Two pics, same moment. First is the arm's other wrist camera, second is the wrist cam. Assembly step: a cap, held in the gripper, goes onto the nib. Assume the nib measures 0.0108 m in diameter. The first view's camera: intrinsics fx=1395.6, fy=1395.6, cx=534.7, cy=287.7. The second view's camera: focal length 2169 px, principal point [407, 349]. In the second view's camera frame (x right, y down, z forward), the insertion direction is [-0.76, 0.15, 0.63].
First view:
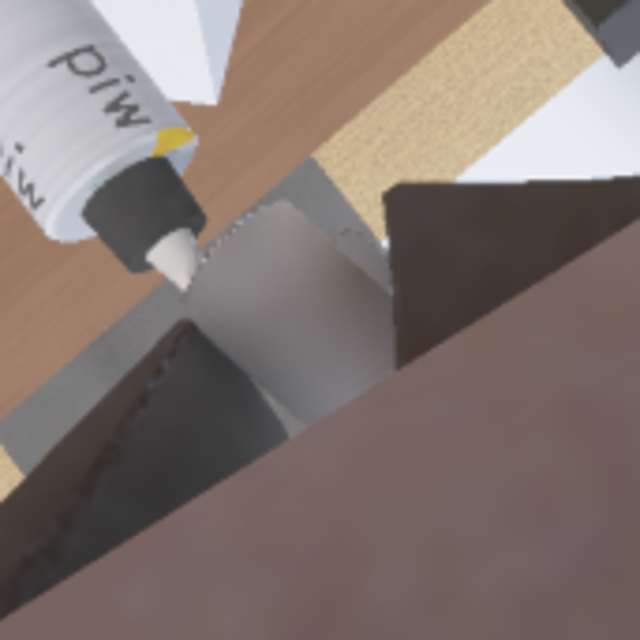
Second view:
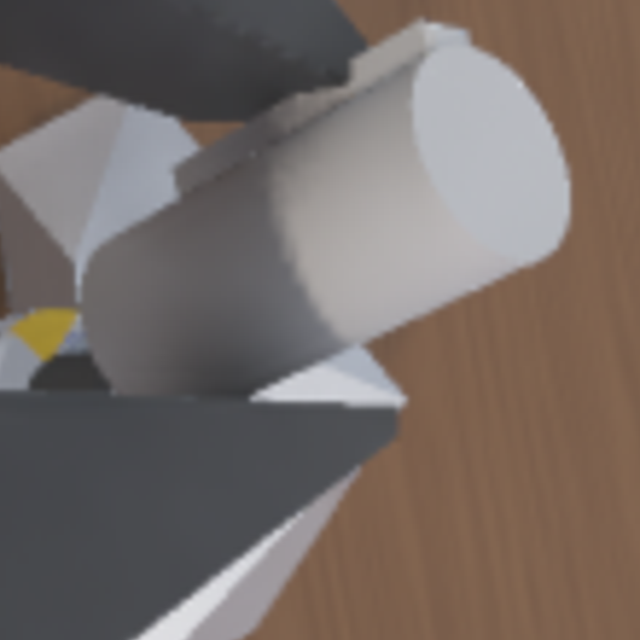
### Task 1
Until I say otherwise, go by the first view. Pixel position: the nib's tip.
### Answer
[197, 281]

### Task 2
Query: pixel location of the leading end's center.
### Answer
[235, 258]

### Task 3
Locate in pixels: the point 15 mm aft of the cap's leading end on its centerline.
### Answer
[344, 354]

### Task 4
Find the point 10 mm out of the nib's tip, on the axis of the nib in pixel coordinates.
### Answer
[254, 356]

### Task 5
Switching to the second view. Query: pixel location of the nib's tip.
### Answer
[180, 397]

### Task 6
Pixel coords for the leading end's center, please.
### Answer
[157, 328]

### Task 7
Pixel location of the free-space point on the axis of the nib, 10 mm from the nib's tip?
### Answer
[271, 379]

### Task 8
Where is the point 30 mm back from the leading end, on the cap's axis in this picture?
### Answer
[435, 182]

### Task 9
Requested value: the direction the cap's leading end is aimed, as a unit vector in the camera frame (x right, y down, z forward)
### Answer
[-0.71, 0.33, 0.62]

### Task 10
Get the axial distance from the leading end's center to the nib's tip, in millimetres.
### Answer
1.6 mm

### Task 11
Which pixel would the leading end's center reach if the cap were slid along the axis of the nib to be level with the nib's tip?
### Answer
[143, 331]

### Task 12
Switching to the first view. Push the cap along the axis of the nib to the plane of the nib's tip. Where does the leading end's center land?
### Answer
[226, 246]

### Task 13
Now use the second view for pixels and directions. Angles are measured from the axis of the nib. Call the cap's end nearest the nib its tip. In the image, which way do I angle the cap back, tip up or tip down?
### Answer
Tip up

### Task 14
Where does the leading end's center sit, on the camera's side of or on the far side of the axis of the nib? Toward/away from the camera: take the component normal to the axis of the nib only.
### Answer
camera's side

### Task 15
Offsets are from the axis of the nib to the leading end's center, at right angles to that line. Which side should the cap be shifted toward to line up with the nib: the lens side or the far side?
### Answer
the far side

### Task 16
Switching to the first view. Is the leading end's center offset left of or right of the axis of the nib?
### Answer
right

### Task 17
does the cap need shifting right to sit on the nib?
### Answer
no
